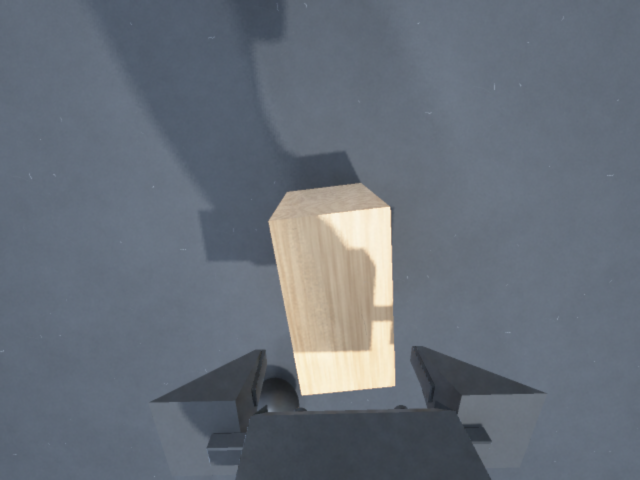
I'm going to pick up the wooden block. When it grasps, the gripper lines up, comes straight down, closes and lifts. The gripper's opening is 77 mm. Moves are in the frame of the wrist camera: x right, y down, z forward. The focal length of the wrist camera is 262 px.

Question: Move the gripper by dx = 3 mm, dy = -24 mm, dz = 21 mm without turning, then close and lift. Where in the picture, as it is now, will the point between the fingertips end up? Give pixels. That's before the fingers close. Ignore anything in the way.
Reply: (341, 300)

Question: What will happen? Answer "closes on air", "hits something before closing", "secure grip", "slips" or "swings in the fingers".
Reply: secure grip

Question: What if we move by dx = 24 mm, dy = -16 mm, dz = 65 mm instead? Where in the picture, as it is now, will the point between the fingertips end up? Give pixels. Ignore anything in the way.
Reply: (363, 298)

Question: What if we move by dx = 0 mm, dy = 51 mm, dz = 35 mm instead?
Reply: (335, 408)
